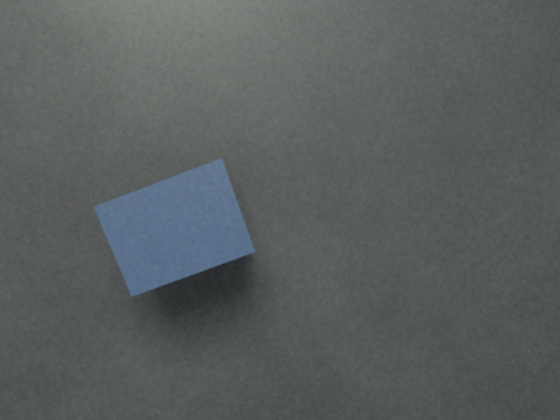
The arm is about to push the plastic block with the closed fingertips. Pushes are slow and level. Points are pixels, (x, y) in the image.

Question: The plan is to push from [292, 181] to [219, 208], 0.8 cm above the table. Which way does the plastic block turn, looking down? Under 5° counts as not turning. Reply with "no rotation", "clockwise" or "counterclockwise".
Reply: no rotation
